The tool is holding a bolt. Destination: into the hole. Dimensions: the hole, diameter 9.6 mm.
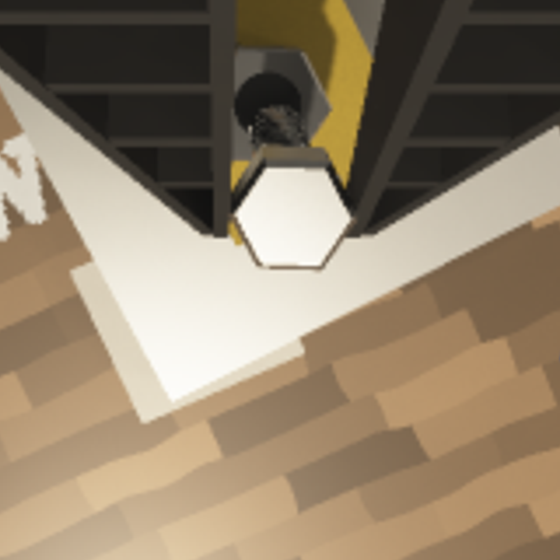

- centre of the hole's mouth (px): (267, 106)
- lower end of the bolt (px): (277, 132)
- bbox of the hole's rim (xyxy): [234, 72, 301, 139]
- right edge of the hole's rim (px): (301, 106)
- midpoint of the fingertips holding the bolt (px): (287, 216)
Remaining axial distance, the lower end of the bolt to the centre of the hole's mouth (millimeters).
Hard to tell from nearly end-on: roughly 0 to 4 mm. A side view would help.
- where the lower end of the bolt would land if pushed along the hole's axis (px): (277, 131)
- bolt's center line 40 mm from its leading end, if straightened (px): (292, 169)
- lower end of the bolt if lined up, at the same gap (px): (267, 106)
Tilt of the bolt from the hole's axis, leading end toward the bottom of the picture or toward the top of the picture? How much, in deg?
up, 6 degrees
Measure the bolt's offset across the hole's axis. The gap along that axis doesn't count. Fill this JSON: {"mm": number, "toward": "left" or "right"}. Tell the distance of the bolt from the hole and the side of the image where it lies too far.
{"mm": 1.4, "toward": "right"}
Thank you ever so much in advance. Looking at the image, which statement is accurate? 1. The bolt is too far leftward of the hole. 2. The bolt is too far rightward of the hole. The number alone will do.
2
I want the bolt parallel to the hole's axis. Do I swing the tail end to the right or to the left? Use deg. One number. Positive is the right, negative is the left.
0
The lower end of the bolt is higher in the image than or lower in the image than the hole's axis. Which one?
lower
